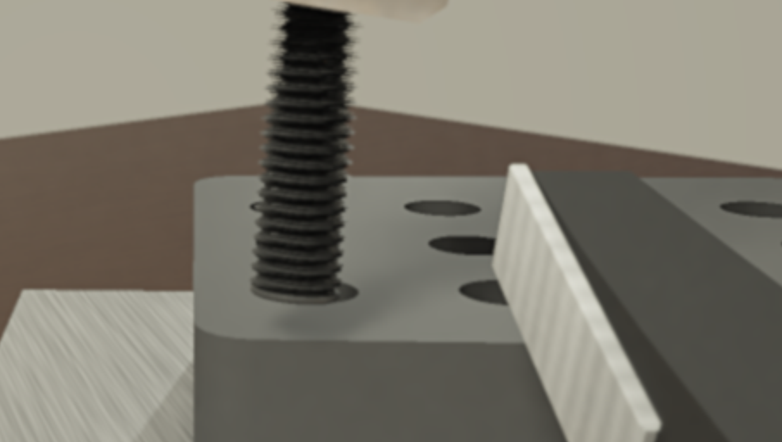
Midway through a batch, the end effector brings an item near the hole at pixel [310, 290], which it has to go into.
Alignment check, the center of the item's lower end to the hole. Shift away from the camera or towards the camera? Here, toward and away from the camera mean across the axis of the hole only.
away

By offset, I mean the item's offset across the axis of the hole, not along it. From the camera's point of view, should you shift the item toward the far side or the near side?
The far side

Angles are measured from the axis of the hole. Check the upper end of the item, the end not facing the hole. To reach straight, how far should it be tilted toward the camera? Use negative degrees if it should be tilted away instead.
4°

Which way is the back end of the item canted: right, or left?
It's canted right.

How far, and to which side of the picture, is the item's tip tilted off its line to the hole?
4° to the left
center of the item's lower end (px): (294, 295)
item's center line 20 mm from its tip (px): (313, 62)
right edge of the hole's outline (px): (358, 292)
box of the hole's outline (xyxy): [263, 278, 359, 303]
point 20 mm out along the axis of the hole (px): (313, 84)
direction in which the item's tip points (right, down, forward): [-0.06, 0.99, 0.11]
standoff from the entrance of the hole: 3.7 mm
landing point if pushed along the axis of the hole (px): (294, 337)
